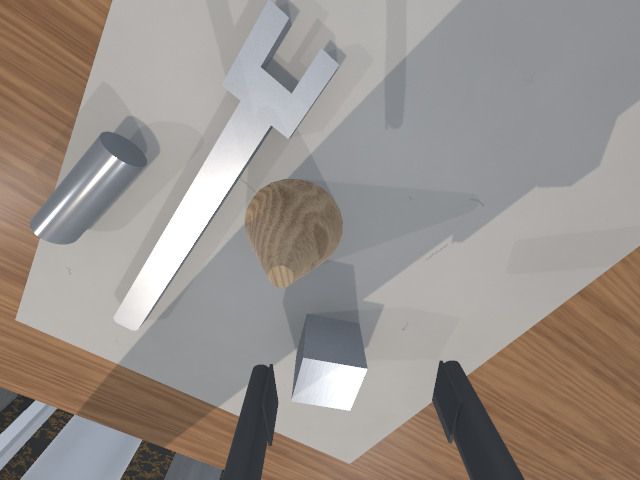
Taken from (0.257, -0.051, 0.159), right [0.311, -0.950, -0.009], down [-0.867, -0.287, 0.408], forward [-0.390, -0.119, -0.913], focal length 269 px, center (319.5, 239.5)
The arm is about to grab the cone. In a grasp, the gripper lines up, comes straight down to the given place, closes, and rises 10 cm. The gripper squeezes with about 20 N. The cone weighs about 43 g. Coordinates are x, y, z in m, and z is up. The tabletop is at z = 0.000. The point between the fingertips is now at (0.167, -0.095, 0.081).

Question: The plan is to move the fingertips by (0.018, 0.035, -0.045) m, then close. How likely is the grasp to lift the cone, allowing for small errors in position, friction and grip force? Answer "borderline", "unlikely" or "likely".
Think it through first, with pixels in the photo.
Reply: Open fingertips: (234, 270) and (359, 266)
Their height above the table: 0.035 m
Way in: clear.
The fingers overlap it by 0.023 m from their tips.
Width at the pads: 0.030 m
Once gripped, the pads press on it about 25° from head-on.
Weight: about 43 g
Center of mass: (290, 239), 0.006 m horizontally from the middle of where it's gripped
The pads can hold that.
Answer: likely

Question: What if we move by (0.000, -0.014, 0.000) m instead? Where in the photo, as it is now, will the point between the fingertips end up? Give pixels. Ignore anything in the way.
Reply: (386, 389)

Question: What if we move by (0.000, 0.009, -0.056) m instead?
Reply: (330, 295)

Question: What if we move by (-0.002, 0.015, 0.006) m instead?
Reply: (318, 389)

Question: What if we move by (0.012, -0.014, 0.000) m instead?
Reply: (398, 369)
